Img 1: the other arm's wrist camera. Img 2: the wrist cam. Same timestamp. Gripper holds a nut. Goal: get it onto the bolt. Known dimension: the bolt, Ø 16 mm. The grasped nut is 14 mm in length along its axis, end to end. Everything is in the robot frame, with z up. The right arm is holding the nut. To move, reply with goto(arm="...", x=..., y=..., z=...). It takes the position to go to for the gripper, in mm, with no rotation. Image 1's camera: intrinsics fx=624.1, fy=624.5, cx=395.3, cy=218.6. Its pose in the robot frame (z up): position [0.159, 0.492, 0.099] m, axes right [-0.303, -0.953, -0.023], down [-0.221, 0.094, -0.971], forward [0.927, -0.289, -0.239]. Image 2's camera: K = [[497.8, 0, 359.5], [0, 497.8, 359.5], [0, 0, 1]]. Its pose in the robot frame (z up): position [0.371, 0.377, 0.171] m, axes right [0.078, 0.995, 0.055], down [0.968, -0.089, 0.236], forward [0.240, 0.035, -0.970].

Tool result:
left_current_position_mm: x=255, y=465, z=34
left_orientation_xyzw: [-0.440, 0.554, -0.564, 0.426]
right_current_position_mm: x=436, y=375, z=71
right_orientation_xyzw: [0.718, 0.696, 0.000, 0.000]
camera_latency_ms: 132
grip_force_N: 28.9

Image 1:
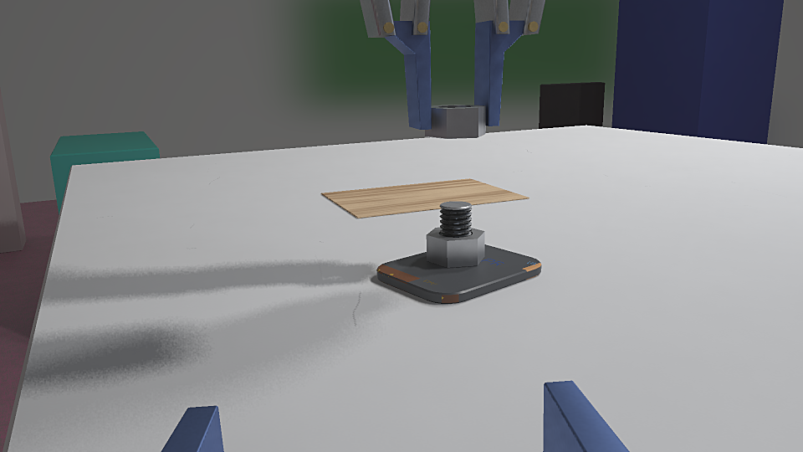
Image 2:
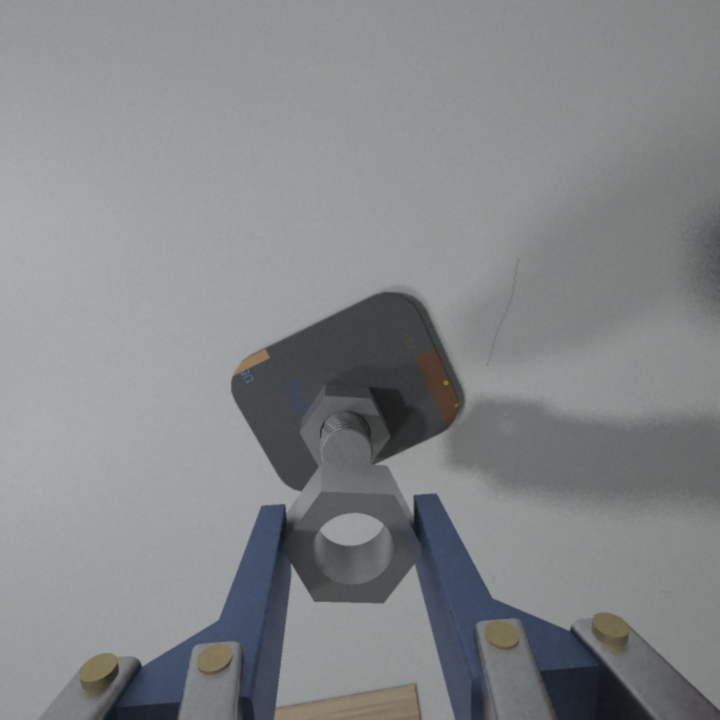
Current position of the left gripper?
x=255, y=465, z=34
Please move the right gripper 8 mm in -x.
goto(arm="right", x=428, y=375, z=71)
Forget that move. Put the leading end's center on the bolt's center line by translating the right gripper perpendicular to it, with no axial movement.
goto(arm="right", x=436, y=375, z=71)
